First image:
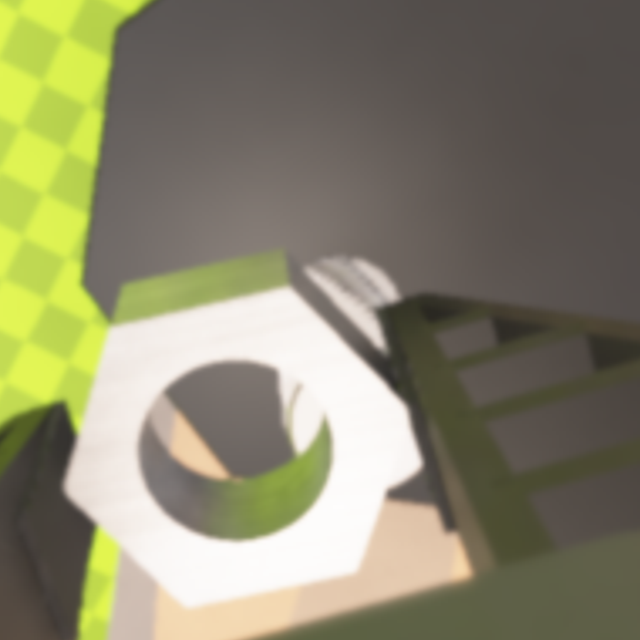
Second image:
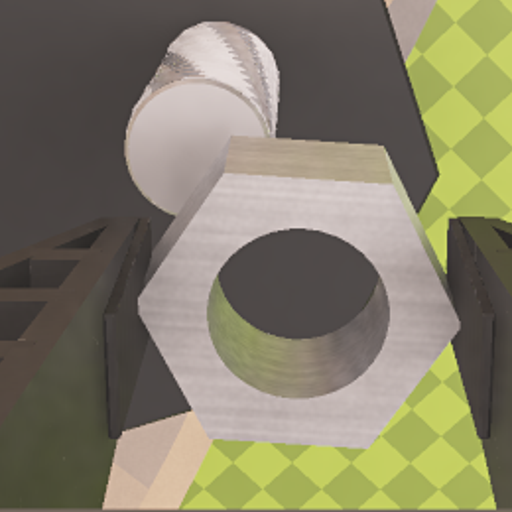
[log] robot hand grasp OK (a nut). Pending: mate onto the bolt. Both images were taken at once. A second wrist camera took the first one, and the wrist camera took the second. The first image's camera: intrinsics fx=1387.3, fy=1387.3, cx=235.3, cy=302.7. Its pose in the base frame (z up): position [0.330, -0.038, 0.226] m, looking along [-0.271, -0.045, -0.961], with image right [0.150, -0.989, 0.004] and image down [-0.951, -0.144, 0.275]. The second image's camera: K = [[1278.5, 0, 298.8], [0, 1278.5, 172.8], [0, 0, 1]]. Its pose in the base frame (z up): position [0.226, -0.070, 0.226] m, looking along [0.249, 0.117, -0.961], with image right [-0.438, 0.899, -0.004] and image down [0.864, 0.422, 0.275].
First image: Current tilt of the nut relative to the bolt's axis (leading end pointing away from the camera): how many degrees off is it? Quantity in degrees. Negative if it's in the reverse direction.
0

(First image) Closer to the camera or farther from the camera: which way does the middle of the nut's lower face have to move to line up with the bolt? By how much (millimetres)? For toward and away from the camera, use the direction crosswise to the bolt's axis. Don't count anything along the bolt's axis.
9 mm farther

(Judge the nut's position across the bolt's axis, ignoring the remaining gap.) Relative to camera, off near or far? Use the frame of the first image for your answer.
Near
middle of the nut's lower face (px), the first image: (236, 396)
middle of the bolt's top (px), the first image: (365, 422)
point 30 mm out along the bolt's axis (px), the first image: (392, 525)
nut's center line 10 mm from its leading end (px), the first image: (236, 428)
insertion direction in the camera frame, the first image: [0.00, -0.28, 0.96]
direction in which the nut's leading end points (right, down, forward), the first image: [0.00, -0.28, 0.96]
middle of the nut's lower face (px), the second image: (298, 263)
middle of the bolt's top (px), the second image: (197, 151)
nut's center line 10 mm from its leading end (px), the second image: (298, 292)
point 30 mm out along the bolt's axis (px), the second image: (175, 223)
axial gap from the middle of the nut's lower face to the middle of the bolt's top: 11 mm
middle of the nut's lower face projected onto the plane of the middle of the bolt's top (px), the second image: (298, 235)
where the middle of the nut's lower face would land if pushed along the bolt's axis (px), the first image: (235, 367)

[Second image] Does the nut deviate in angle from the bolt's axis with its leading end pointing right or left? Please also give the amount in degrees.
0°
